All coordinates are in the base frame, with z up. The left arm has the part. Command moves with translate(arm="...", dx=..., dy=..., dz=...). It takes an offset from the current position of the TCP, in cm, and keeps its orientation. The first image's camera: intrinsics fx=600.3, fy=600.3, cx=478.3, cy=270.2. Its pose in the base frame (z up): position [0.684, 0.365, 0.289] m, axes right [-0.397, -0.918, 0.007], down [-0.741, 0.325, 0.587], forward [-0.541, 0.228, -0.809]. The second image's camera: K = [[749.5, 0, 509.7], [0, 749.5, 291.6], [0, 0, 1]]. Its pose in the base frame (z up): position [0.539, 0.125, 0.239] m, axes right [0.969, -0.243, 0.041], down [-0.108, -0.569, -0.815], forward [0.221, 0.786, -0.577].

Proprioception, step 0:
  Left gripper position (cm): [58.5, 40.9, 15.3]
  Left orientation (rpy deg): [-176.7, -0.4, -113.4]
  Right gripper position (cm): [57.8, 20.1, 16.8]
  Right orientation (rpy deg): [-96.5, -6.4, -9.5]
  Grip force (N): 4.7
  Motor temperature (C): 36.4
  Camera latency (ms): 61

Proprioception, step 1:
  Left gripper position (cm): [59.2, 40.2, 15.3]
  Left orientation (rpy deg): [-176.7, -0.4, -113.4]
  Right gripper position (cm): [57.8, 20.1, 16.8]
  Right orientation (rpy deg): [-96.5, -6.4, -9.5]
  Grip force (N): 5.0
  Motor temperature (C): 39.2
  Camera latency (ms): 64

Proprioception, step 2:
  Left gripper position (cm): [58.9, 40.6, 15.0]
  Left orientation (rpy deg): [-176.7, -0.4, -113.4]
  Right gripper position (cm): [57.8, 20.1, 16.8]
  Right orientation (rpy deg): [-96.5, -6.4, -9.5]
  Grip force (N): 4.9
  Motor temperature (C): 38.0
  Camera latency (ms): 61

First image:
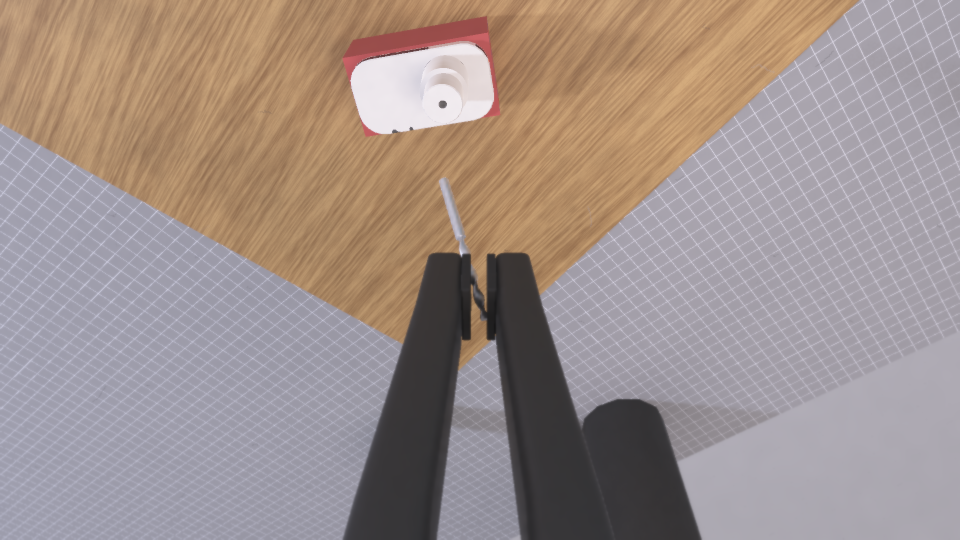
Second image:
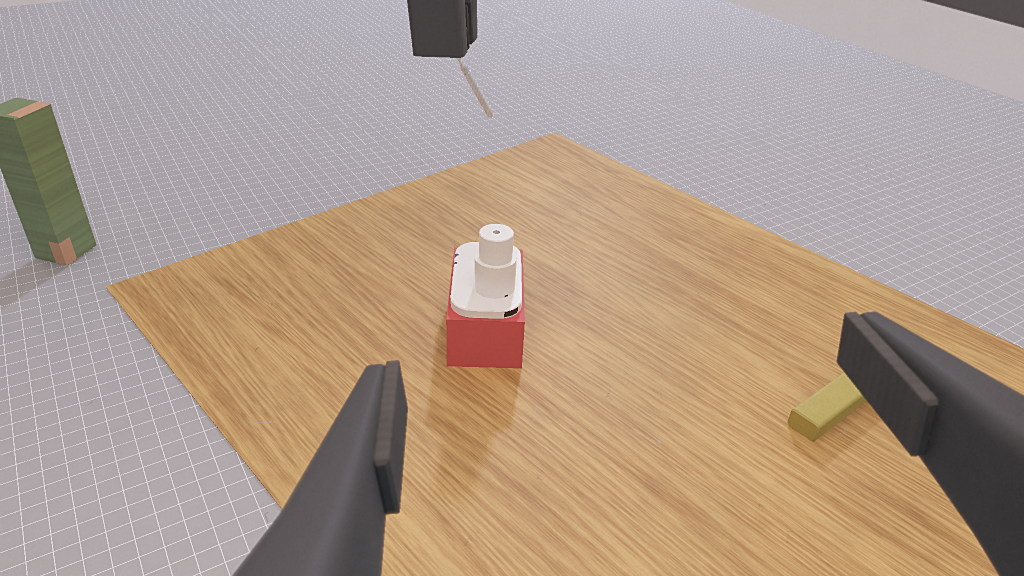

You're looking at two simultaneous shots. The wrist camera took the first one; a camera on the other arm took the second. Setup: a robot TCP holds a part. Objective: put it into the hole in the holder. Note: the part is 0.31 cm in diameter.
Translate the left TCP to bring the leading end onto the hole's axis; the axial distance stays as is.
translate(arm="left", dx=0.4, dy=0.1, dz=0.0)
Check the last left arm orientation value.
[-176.7, -0.4, -113.4]
